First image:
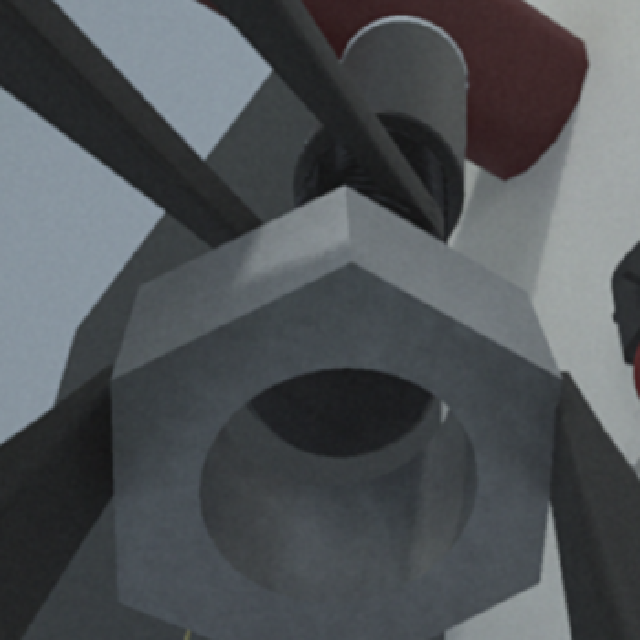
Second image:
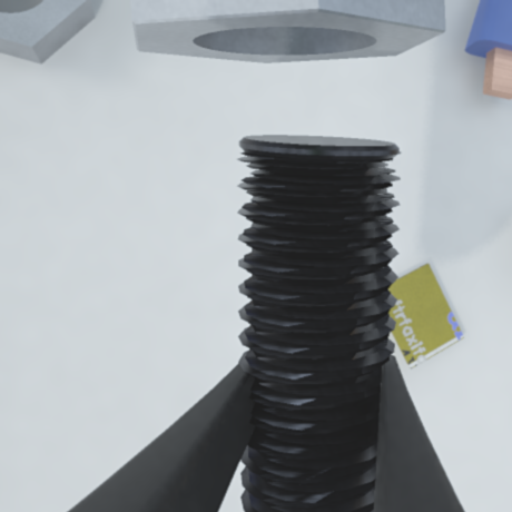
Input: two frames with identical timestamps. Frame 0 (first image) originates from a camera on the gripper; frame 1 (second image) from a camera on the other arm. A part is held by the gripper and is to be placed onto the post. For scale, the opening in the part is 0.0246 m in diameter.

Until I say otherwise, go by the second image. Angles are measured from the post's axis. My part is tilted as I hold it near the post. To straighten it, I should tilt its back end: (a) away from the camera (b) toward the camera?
b

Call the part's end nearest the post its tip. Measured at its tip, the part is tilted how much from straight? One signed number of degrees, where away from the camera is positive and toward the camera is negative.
-5°

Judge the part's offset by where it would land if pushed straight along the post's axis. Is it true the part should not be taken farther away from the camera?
No

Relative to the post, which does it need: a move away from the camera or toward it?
away

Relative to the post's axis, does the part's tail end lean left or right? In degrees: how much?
4 deg left

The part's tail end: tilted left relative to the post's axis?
Yes
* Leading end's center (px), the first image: [337, 384]
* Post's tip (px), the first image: [339, 374]
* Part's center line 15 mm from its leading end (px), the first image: [340, 458]
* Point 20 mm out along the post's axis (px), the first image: [320, 463]
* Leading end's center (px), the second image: [287, 42]
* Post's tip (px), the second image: [321, 140]
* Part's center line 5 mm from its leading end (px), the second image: [284, 5]
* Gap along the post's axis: 13 mm
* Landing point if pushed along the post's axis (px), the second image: [287, 139]
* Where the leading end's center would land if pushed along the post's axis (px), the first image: [348, 332]
